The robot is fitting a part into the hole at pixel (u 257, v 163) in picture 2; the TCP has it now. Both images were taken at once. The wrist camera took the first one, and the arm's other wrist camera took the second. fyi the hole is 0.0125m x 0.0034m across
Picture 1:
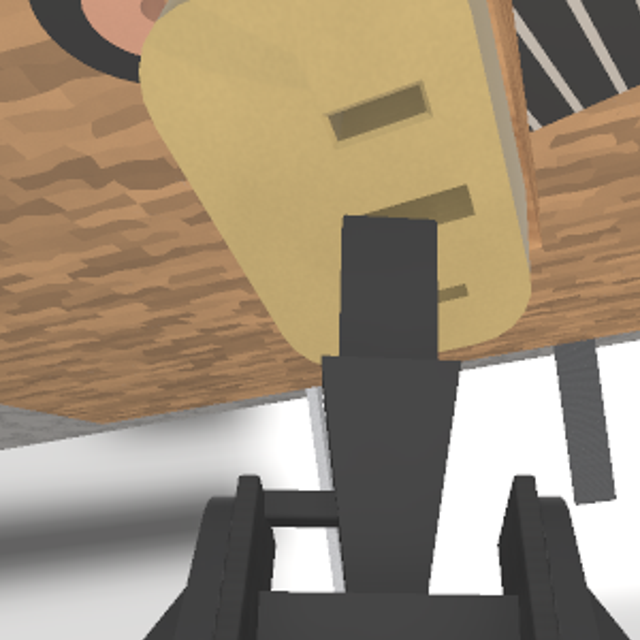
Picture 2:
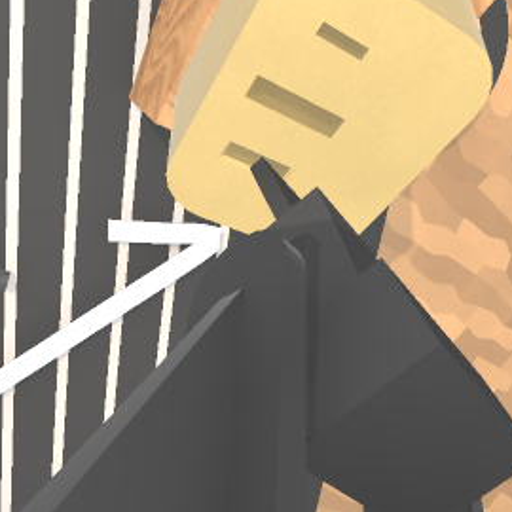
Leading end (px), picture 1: (389, 223)
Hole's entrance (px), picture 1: (376, 116)
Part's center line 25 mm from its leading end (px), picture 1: (387, 410)
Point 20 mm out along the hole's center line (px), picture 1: (361, 208)
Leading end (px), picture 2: (277, 184)
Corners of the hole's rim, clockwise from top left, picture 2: (231, 144), (290, 170), (281, 181), (223, 156)
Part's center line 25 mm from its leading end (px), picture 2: (320, 263)
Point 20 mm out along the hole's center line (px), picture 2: (257, 244)
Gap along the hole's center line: 12.2 mm
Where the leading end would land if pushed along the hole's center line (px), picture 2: (276, 136)
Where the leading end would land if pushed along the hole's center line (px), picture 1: (395, 170)
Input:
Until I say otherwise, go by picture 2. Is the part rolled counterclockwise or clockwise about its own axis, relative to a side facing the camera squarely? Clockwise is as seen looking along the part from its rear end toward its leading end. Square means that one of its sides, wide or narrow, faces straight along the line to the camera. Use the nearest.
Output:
Counterclockwise
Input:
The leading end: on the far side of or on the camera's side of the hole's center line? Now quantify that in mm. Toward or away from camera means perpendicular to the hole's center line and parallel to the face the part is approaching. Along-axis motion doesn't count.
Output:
6.5 mm to the camera's side
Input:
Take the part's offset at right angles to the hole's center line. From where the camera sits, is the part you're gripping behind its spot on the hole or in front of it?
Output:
In front
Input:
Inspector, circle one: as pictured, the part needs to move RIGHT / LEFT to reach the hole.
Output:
Left
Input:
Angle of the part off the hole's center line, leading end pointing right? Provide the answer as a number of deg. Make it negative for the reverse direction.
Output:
-13
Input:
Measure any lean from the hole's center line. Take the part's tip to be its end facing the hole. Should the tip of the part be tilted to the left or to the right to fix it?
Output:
The tip should be tilted to the right.
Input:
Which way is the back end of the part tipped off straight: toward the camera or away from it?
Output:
The back end is tipped toward the camera.
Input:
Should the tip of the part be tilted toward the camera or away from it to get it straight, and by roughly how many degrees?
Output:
Toward the camera, 17°
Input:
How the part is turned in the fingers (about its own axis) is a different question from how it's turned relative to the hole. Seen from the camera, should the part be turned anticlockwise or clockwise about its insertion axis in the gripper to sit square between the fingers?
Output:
Anticlockwise
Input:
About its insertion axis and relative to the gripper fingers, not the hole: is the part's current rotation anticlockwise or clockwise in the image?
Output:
clockwise
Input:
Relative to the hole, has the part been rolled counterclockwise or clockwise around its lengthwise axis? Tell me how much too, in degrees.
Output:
25 degrees clockwise
